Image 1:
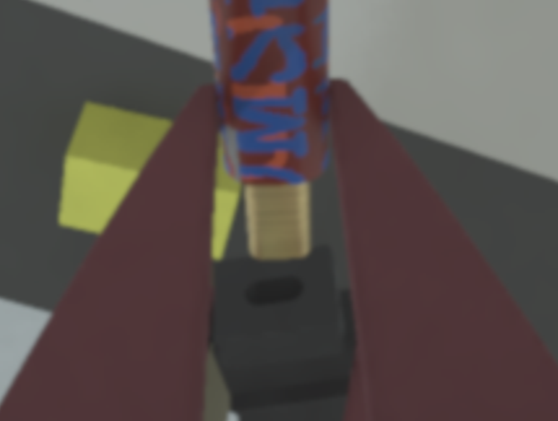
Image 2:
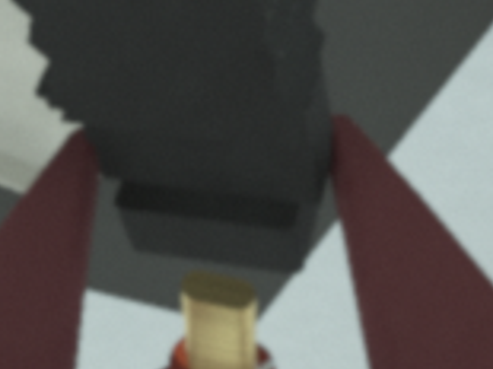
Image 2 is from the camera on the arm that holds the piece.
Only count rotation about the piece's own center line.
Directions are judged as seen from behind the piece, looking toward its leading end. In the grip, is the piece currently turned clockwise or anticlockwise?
clockwise
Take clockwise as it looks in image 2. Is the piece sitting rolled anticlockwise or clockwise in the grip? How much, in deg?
17° clockwise
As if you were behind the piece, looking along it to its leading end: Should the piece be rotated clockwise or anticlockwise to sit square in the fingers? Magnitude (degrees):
17° anticlockwise
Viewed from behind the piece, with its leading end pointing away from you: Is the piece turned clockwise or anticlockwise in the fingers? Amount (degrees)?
17° clockwise
